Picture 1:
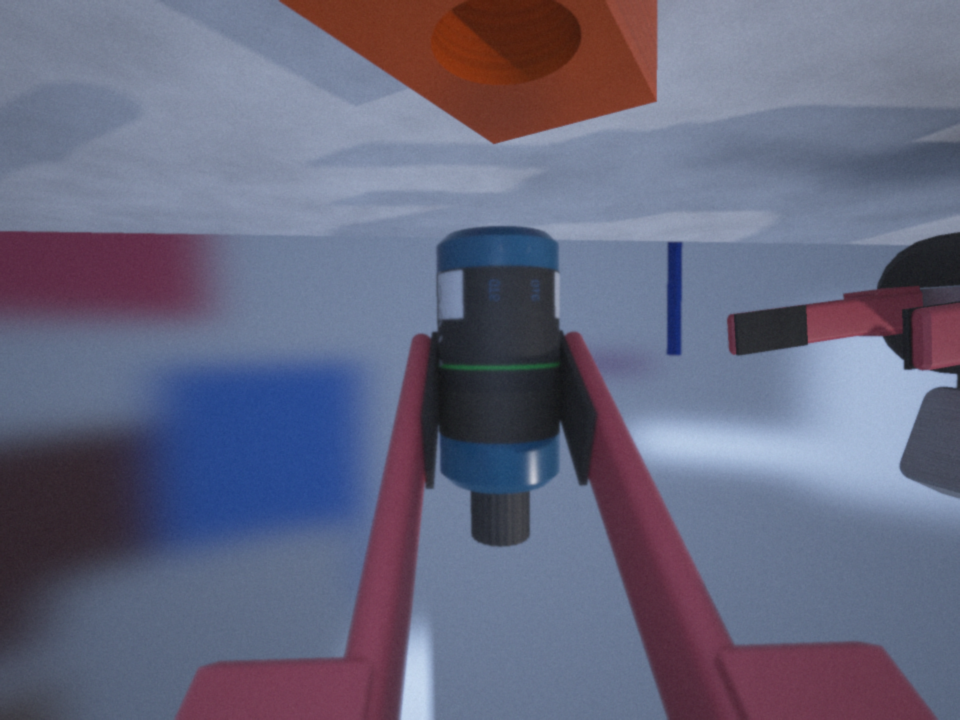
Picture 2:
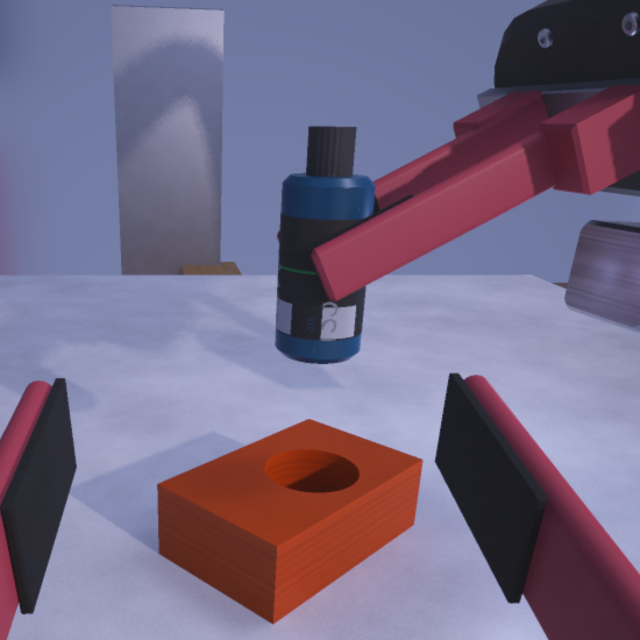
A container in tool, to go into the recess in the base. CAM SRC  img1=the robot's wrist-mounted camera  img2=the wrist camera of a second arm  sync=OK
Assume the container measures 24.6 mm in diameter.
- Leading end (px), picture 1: (497, 237)
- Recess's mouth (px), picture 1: (505, 45)
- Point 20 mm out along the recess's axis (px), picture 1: (506, 149)
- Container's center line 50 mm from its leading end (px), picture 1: (499, 481)
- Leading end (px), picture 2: (316, 352)
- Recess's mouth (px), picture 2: (311, 469)
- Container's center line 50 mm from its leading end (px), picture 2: (329, 171)
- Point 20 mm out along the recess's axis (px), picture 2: (316, 410)
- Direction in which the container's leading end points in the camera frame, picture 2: [-0.02, 0.92, 0.39]
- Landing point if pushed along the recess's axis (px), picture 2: (308, 467)
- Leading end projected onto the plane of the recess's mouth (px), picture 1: (495, 46)

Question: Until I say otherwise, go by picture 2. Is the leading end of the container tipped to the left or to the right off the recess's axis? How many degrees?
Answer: 0°

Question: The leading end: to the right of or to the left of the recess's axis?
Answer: Left

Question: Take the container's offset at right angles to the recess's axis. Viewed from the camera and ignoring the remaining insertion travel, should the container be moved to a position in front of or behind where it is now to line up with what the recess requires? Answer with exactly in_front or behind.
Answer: in_front

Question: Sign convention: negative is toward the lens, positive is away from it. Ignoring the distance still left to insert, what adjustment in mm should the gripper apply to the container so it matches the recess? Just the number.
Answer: -1.8

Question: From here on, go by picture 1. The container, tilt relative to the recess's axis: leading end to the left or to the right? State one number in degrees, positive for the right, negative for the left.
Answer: 0
